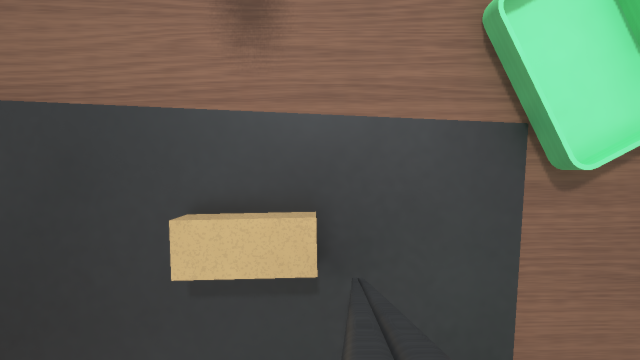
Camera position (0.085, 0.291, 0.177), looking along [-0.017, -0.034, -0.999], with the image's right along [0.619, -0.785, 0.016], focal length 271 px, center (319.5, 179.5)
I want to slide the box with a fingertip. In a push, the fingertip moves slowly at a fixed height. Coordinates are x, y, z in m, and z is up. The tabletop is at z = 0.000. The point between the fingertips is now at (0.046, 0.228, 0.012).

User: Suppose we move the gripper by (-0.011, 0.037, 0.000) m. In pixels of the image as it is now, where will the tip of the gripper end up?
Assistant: (299, 261)

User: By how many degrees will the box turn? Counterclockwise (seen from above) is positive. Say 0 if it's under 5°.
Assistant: 0
